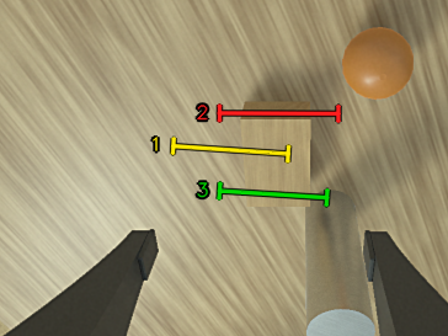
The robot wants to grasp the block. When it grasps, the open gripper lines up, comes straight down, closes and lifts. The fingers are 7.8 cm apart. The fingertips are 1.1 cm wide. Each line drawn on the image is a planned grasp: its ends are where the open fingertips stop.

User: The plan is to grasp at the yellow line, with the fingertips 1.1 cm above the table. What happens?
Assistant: A finger hits the block on the way in.
